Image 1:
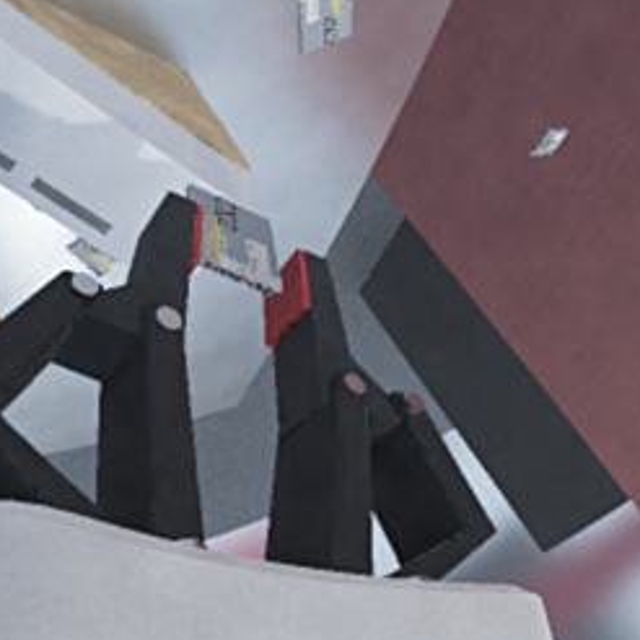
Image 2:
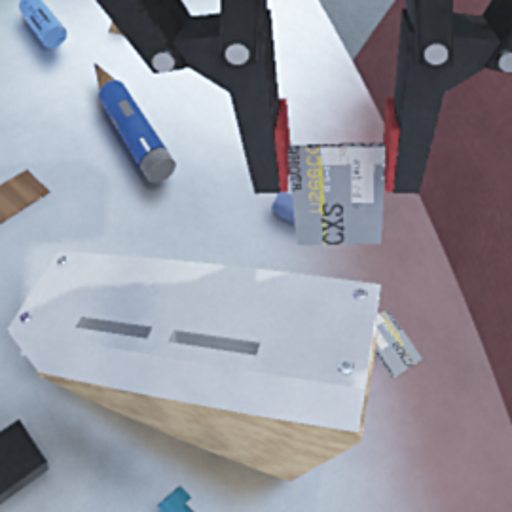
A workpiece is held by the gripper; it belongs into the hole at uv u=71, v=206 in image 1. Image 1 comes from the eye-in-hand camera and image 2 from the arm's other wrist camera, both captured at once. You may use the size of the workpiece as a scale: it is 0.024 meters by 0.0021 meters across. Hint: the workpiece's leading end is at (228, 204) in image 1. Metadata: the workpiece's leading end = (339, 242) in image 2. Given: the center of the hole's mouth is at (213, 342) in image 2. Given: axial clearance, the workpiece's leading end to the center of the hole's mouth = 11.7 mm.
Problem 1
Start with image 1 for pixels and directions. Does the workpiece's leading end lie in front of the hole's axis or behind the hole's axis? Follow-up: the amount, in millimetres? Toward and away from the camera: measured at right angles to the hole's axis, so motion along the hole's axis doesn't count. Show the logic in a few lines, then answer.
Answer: Image 1: leading end at (228, 204), hole at (71, 206)
Image 2: leading end at (339, 242), hole at (213, 342)
Let g be the gap along the axis, d the offset away from image 1's camera, and s the offset to the right in image 1
s ≈ 42.3 mm
In image 1 it looks -11.1 mm out along the axis: 0.55 g + 0.82 d - 0.17 s = -11.1
In image 2 it looks 17.1 mm out along the axis: 0.63 g - 0.77 d = 17.1
Solving: g = 11.7 mm, d = -12.6 mm
Answer: In front, 12.6 mm

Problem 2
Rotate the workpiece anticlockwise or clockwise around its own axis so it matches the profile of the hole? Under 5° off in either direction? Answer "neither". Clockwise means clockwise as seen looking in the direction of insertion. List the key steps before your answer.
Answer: Across its leading end, its midline runs from (187, 185) to (267, 222)
Matched to the hole, that would run from (191, 179) to (263, 228)
So it's rolled about 10° anticlockwise
Answer: Clockwise

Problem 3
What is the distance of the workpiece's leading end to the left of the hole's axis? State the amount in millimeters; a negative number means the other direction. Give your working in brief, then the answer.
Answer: Leading end at (228, 204), hole at (71, 206)
Gap along the axis ≈ 11.7 mm
Pushed straight in, it lands at (225, 182)
Its miss has a component of 152.1 px to the right
Scale that way ≈ 3.6 px/mm
Offset = 152.1 / 3.6 = 42.2 mm
Answer: -42.2
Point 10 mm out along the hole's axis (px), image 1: (66, 226)
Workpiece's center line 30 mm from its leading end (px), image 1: (233, 271)
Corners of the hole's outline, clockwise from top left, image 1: (36, 176), (113, 226), (105, 235), (28, 186)
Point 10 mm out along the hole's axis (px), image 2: (206, 318)
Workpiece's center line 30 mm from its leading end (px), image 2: (336, 152)
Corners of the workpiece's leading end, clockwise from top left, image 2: (297, 241), (380, 239), (380, 244), (297, 245)
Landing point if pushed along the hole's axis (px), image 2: (338, 271)
